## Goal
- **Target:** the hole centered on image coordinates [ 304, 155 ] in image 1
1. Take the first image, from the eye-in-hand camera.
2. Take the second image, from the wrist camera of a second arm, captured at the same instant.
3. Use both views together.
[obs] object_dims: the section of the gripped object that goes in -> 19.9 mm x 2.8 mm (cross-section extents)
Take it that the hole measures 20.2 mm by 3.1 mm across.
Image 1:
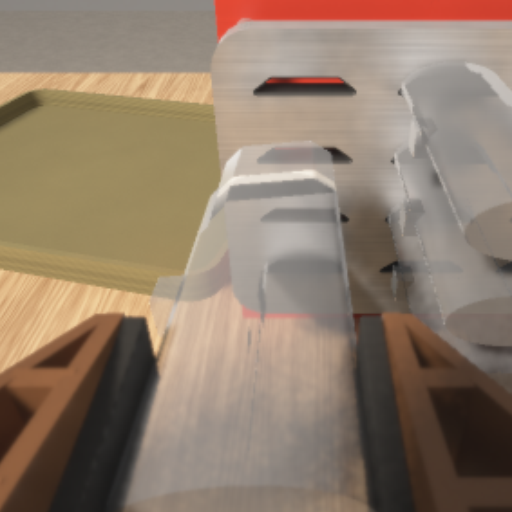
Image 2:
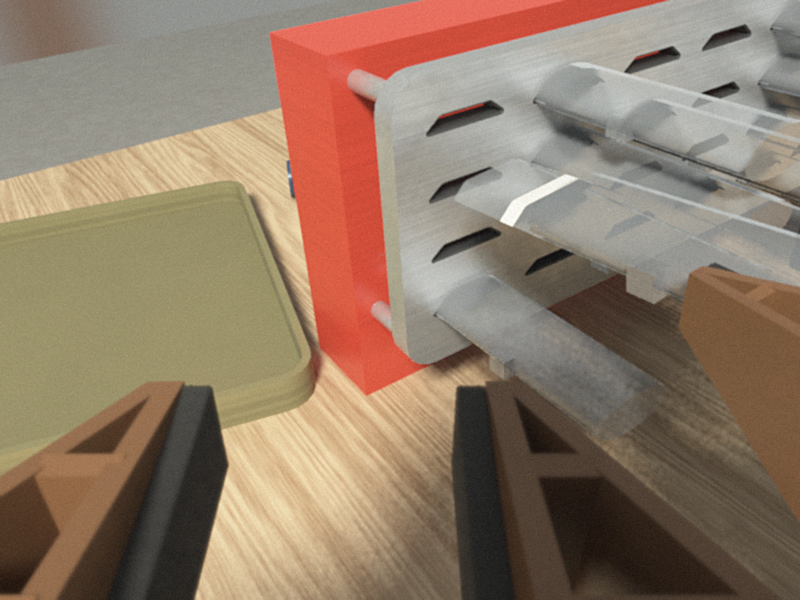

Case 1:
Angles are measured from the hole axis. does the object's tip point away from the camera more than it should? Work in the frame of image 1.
yes
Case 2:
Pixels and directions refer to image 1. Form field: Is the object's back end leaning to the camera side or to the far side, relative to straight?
The back end leans 4.8° to the camera side.
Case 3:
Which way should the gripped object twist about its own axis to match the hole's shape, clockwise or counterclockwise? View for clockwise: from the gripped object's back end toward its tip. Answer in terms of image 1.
Clockwise
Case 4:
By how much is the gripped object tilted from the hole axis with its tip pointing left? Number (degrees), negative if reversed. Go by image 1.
-0.1
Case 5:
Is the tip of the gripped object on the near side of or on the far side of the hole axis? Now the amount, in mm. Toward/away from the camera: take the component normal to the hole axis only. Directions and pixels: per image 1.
7.8 mm to the near side
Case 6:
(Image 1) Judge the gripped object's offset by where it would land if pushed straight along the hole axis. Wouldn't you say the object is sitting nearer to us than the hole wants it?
Yes
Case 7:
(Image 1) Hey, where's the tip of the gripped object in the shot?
(278, 150)
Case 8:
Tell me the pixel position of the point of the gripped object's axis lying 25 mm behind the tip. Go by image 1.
(271, 209)
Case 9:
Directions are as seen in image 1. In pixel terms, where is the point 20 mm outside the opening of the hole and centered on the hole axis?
(305, 202)
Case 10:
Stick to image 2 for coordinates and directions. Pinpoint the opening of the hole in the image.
(466, 182)
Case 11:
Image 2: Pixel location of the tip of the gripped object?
(490, 175)
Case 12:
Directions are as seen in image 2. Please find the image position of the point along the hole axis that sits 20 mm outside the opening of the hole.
(527, 214)
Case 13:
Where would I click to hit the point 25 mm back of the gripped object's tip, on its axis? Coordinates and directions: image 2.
(582, 209)
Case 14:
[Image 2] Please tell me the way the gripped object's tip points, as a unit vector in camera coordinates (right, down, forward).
[-0.55, -0.37, 0.75]
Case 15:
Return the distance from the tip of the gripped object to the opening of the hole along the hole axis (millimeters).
14.3
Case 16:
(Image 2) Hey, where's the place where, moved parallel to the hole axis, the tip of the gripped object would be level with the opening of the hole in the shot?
(447, 154)
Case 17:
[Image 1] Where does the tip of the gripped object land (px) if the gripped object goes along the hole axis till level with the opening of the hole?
(280, 120)
